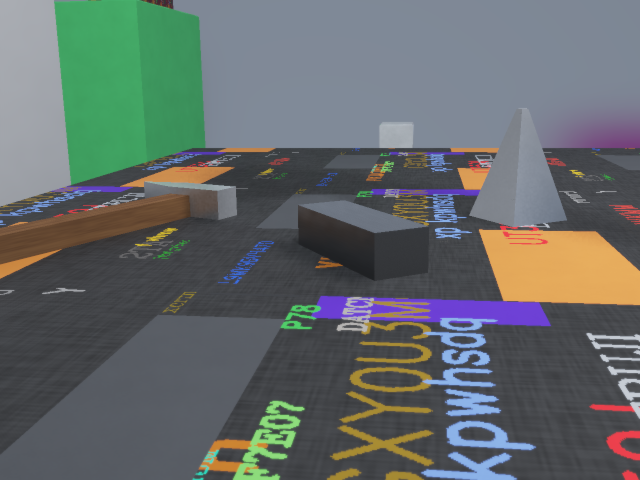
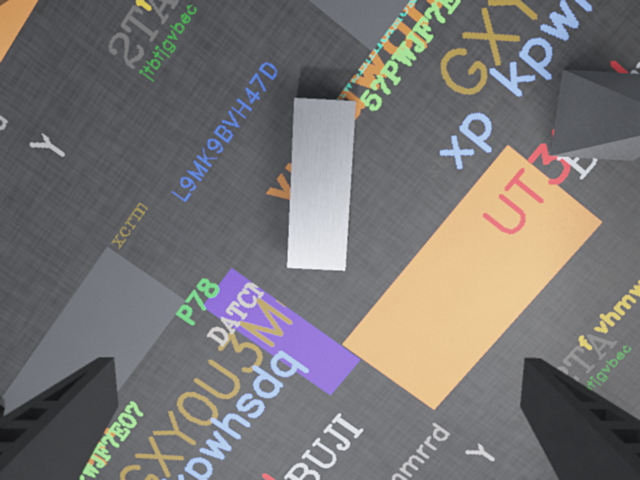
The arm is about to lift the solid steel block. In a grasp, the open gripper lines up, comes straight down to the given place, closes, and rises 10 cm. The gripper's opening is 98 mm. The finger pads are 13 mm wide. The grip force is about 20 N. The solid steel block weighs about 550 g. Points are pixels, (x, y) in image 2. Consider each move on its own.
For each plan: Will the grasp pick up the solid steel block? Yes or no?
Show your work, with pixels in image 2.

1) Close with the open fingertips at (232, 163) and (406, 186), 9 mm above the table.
Way in: clear.
The fingers overlap it by 16 mm from their tips.
Width at the pads: 32 mm
Once gripped, the pads press on it about 5° from head-on.
Weight: about 550 g
Center of mass: (320, 183), 4 mm horizontally from the middle of where it's gripped
The pads can hold that.
Answer: Yes

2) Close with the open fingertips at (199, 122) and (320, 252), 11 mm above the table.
Way in: a finger hits the solid steel block at (318, 268).
Answer: No

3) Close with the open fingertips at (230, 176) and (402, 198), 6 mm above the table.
Way in: clear.
The fingers overlap it by 18 mm from their tips.
Width at the pads: 32 mm
Once gripped, the pads press on it head-on.
Weight: about 550 g
Center of mass: (320, 183), 3 mm horizontally from the middle of where it's gripped
The pads can hold that.
Answer: Yes

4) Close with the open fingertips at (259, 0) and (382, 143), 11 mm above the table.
Way in: clear.
The fingers overlap it by 13 mm from their tips.
They only catch its edge, so the first finger pushes it aside.
Answer: No

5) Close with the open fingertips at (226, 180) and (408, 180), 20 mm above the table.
Way in: clear.
The fingers overlap it by 5 mm from their tips.
Width at the pads: 32 mm
Once gripped, the pads press on it head-on.
Weight: about 550 g
Center of mass: (320, 183), 3 mm horizontally from the middle of where it's gripped
The pads can hold that.
Answer: Yes

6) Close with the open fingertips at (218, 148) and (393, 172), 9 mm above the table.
Way in: clear.
The fingers overlap it by 15 mm from their tips.
Width at the pads: 33 mm
Once gripped, the pads press on it about 5° from head-on.
Weight: about 550 g
Center of mass: (320, 183), 11 mm horizontally from the middle of where it's gripped
The pads can hold that.
Answer: Yes
